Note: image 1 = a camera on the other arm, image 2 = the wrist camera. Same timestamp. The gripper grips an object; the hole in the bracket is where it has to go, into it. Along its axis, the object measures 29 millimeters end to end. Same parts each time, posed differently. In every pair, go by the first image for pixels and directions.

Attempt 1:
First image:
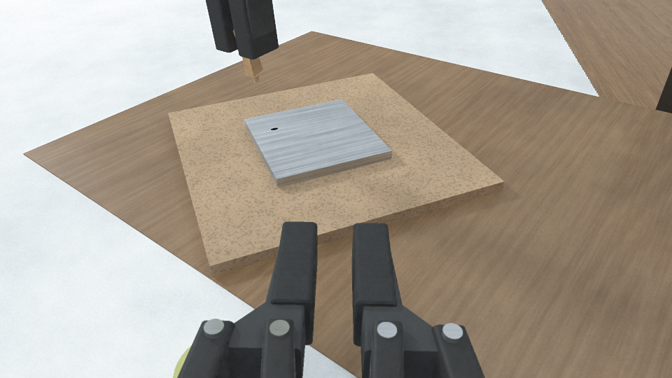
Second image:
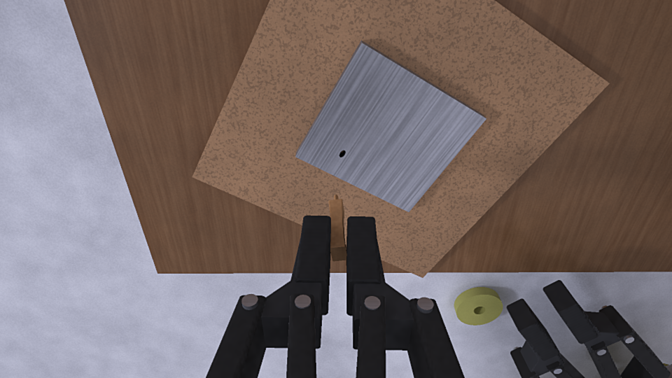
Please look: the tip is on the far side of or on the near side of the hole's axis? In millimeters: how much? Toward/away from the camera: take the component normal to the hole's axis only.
Near side, 1 mm
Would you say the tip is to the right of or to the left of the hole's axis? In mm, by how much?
Left, 6 mm
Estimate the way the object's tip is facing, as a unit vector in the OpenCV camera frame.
[0.12, 0.70, 0.71]

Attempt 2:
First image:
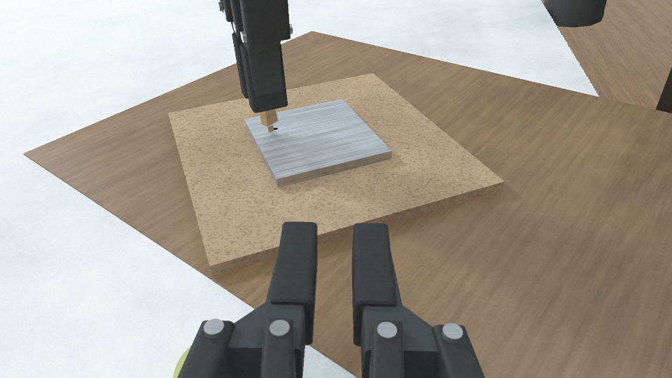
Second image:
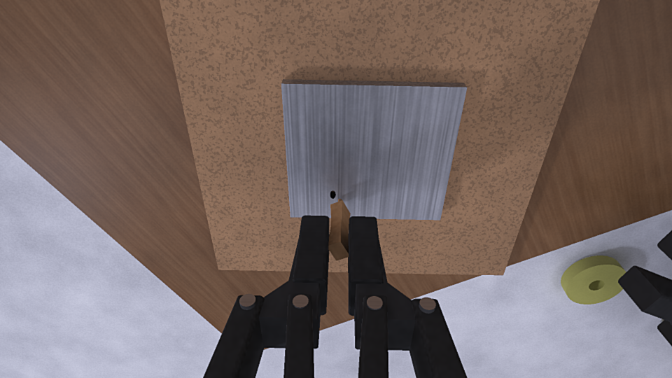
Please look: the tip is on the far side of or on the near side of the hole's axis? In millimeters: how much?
Near side, 4 mm
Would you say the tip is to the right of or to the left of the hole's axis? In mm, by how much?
Left, 2 mm
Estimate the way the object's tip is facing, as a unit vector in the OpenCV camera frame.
[0.07, 0.81, 0.58]

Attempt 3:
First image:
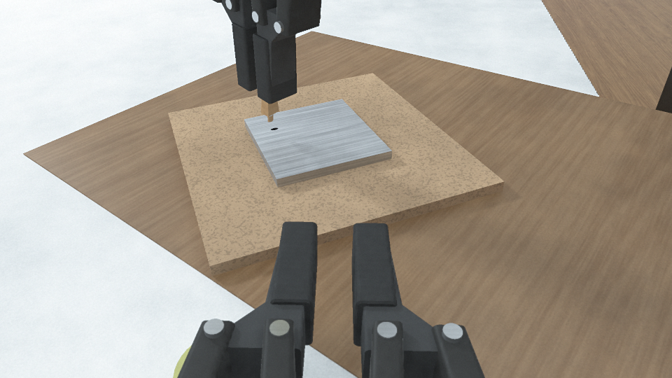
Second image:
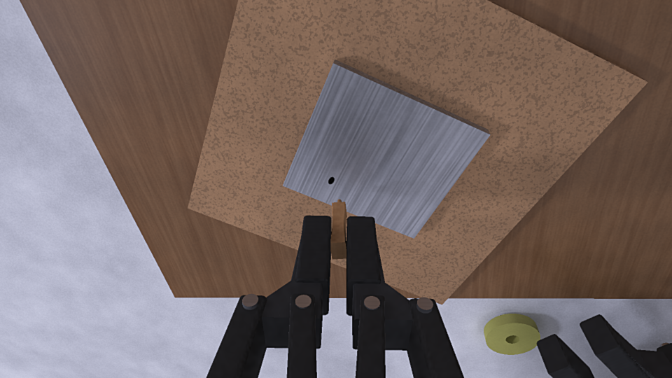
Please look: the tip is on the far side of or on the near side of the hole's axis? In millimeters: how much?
Near side, 7 mm
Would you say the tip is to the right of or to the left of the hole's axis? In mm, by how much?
Left, 1 mm
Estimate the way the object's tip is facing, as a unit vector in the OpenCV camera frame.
[-0.03, 0.77, 0.64]
